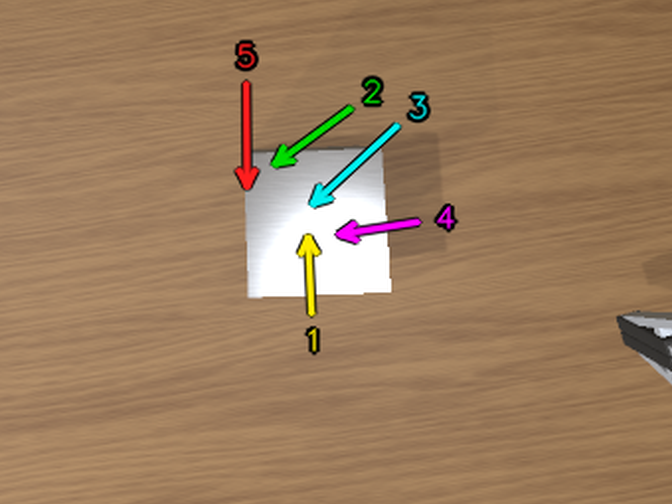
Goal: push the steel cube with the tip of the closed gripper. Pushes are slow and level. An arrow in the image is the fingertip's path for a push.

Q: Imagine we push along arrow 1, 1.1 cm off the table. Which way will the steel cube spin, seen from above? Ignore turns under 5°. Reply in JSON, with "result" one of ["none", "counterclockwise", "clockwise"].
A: {"result": "none"}
